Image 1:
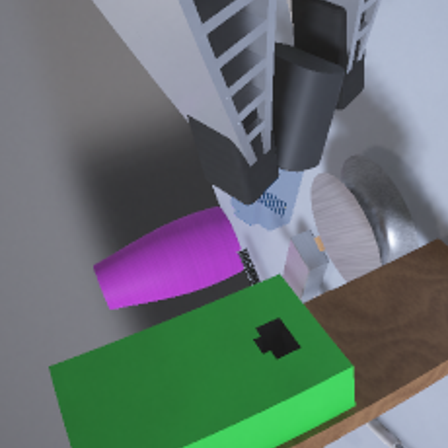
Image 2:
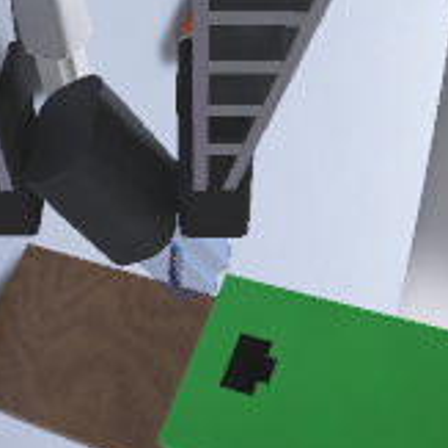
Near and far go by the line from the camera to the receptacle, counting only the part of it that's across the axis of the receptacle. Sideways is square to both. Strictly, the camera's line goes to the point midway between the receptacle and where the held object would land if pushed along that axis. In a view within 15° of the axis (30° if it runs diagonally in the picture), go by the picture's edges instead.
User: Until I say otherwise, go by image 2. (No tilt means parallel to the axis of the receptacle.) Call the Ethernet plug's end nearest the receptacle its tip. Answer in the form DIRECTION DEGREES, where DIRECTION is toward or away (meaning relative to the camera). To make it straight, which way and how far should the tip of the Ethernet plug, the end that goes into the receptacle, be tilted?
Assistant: away 14
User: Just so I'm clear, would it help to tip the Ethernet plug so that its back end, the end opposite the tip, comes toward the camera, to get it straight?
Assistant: Yes
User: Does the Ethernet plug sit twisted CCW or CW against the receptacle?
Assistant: It sits twisted 22° CCW.
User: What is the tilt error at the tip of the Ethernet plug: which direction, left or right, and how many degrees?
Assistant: Right, 16°
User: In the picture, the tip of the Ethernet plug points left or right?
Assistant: right
